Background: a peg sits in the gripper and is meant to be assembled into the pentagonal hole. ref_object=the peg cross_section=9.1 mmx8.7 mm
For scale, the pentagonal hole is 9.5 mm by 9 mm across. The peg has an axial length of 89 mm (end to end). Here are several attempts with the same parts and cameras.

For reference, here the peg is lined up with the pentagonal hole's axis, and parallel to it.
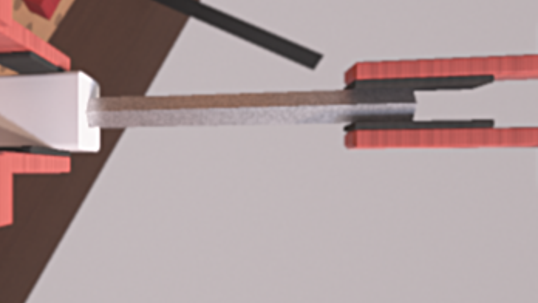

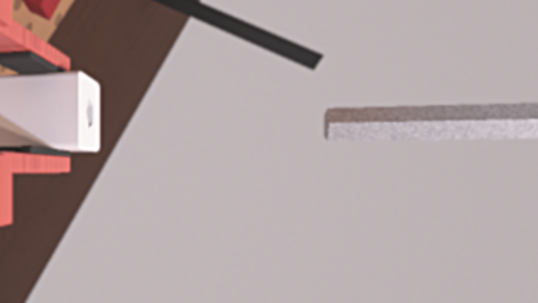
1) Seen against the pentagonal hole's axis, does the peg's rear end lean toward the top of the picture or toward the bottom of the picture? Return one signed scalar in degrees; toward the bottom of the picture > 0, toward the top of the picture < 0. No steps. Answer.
0

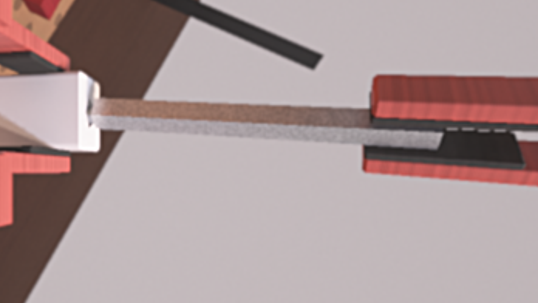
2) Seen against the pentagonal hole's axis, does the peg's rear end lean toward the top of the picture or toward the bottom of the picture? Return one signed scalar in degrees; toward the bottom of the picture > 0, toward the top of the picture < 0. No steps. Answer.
4

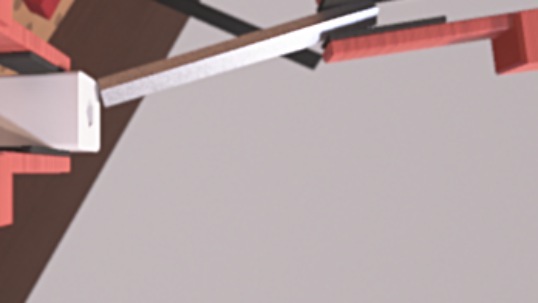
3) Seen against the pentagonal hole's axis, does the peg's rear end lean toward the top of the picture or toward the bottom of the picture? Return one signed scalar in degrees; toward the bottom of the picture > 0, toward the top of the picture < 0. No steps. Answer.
-15

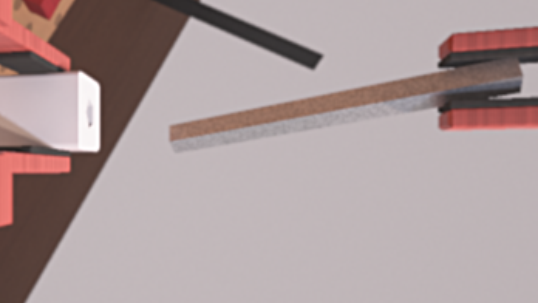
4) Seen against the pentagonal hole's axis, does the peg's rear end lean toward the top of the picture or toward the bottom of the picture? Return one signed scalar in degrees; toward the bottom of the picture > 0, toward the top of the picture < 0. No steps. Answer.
-10

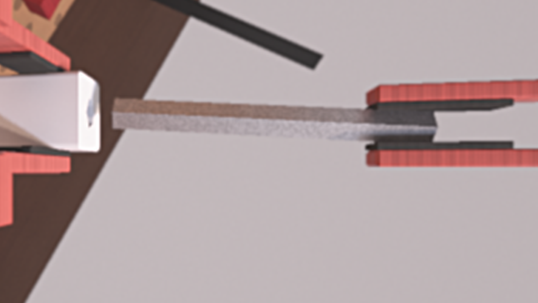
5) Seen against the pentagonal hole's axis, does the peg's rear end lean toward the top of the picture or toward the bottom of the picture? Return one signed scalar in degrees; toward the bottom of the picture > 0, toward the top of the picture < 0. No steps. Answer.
4

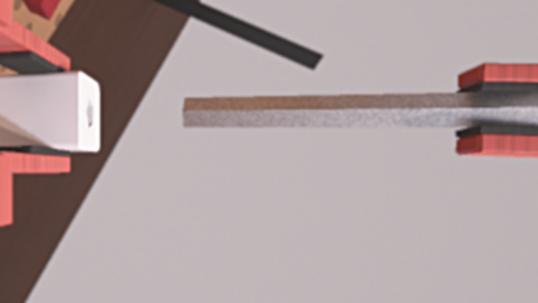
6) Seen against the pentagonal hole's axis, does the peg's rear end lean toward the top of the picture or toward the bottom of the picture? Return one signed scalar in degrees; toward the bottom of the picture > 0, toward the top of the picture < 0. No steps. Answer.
1

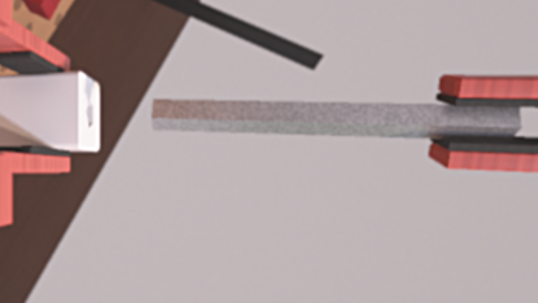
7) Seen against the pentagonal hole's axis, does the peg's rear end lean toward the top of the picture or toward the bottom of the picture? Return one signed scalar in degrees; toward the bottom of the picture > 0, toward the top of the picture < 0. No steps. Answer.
3
